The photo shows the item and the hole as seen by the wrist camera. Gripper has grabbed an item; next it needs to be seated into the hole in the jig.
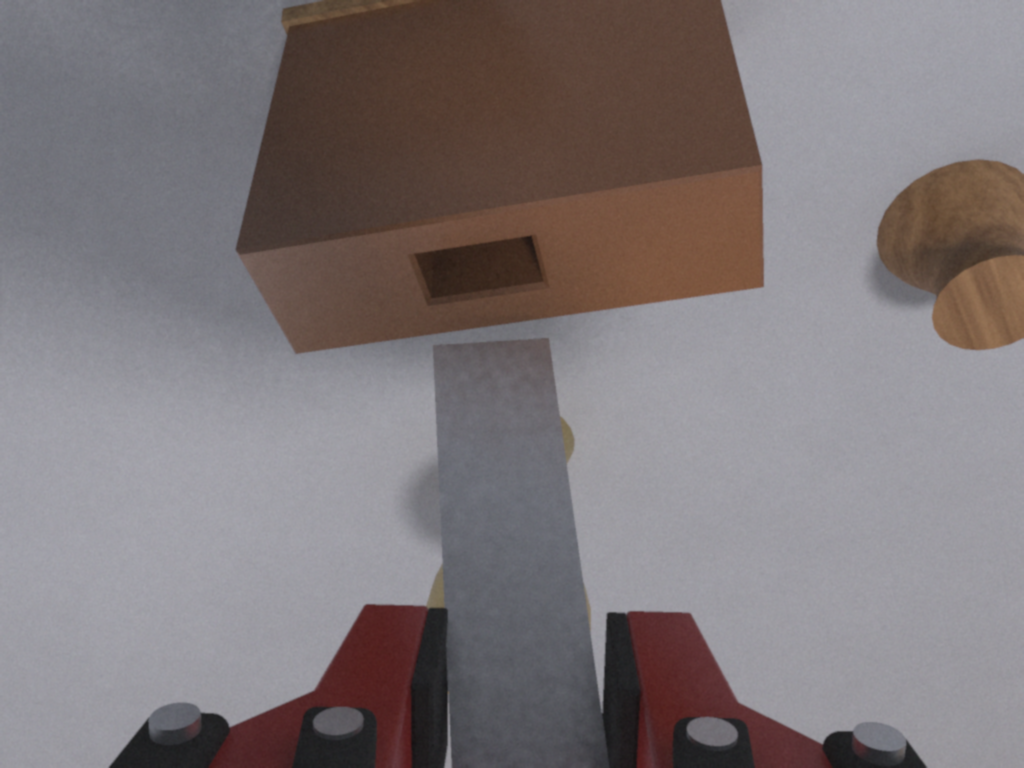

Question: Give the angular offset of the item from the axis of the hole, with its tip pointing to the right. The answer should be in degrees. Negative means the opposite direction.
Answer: -4.5
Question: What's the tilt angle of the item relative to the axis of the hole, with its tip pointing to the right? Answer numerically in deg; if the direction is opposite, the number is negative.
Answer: -4.5
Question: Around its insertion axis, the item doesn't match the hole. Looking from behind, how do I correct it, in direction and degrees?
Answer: Counter-clockwise by 11.5°
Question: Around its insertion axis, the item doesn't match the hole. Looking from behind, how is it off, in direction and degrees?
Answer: Clockwise by 11.5°
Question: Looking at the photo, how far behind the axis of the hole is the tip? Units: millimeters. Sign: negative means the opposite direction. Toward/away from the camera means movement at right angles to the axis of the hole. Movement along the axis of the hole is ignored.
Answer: 8.1
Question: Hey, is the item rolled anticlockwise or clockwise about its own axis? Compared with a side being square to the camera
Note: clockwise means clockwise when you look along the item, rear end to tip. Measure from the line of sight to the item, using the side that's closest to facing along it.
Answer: clockwise
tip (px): (491, 360)
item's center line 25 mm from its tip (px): (504, 500)
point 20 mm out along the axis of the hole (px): (477, 372)
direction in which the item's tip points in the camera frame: [-0.08, -0.78, 0.62]
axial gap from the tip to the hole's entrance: 10.8 mm
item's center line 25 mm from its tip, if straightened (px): (489, 500)
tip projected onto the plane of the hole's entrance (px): (491, 308)
